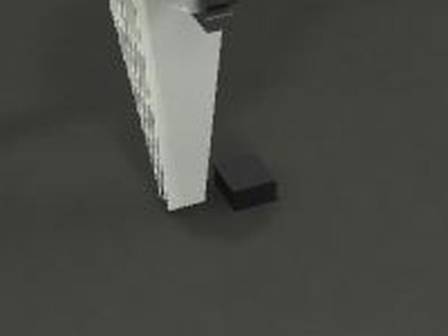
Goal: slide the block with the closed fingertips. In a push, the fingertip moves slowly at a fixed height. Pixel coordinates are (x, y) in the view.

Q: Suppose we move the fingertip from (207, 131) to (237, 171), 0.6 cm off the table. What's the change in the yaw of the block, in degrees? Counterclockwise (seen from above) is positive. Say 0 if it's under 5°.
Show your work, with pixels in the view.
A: In the view, it goes mostly down.
The center of mass is at (245, 182).
The push's line passes through the center of mass.
Pushing down, through the center of mass, slides it with almost no turn.
Answer: 0
